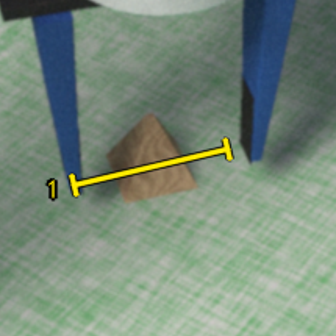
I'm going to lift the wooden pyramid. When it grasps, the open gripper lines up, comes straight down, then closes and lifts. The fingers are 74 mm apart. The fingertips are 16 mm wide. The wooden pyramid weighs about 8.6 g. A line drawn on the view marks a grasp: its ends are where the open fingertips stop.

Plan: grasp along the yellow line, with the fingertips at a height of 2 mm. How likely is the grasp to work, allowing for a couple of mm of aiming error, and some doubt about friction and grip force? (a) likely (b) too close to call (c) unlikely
a
